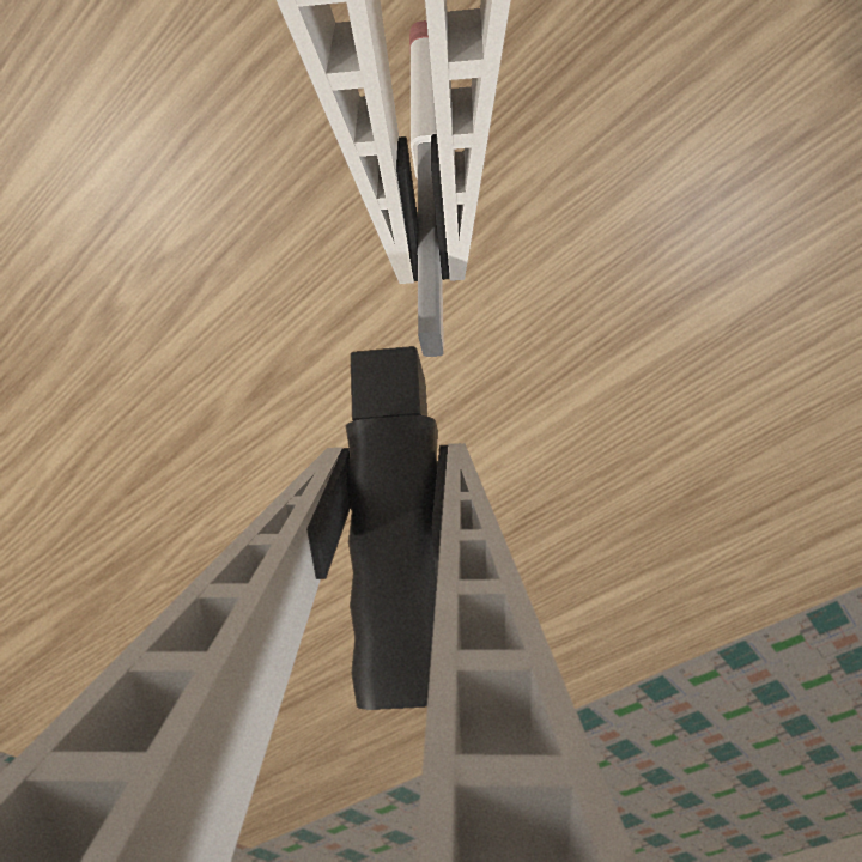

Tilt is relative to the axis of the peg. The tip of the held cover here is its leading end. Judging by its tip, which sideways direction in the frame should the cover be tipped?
Right

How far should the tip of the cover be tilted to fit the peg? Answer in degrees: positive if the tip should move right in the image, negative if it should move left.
+3°

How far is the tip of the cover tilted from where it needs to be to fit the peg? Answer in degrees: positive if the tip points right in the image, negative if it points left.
-3°

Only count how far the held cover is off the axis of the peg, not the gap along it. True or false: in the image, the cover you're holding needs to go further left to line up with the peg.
False

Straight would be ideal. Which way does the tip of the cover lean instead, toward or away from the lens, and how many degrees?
Toward the lens, 2°

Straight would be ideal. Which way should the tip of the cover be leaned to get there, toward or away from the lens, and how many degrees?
Away from the lens, 2°
